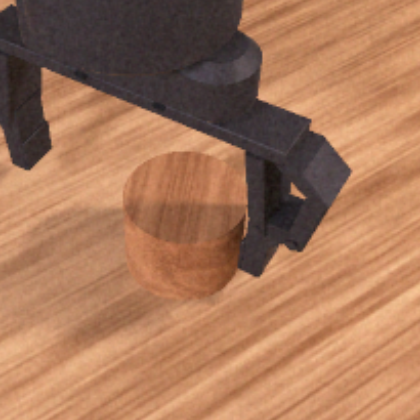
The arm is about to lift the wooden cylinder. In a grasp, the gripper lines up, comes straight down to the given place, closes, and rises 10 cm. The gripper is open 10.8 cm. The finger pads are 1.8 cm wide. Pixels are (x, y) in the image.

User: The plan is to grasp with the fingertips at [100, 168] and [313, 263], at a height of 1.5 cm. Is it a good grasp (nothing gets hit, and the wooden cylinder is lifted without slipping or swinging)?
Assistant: Yes
